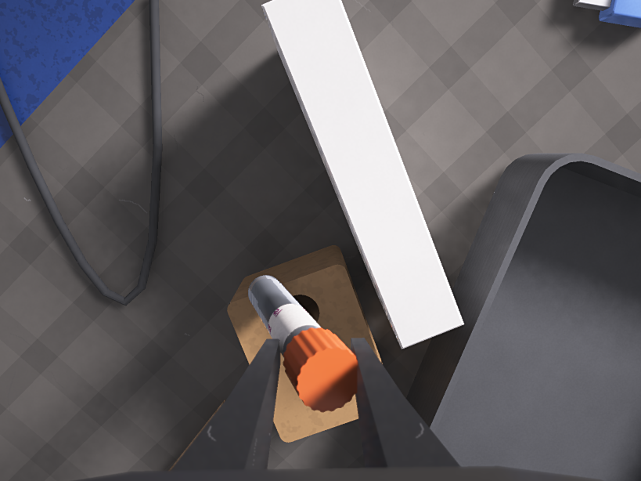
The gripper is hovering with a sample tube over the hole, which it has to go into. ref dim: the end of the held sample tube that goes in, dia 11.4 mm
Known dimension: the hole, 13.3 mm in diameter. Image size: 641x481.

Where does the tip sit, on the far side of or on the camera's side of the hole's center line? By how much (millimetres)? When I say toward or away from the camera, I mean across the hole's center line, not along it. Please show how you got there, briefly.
Tip at [264, 291], hole at [300, 313]
Gap along the axis ≈ 3.2 mm
Pushed straight in, it lands at [265, 288]
Its miss has a component of 17.3 px towards the camera
Scale that way ≈ 2.82 px/mm
Offset = 17.3 / 2.82 = 6.1 mm
Final answer: camera's side, 6.1 mm
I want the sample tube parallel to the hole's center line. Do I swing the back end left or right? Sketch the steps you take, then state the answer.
Tip at [264, 291]
50 mm back along its center line: [308, 350]
If it were straight, that would be at [242, 352]
The difference has a component of 64.5 px right
At about 4.3 px/mm, that's 64.5 / 4.3 = 15.0 mm
Its back end leans asin(15.0 / 50) = 17° that way, so its tip points left
Final answer: left
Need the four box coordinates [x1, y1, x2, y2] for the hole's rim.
[280, 294, 319, 331]
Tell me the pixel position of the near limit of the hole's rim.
[304, 295]
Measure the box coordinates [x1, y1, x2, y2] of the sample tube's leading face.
[249, 276, 279, 305]
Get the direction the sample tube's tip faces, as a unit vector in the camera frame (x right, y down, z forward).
[-0.32, -0.18, 0.93]
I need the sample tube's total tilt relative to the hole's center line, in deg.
18 degrees
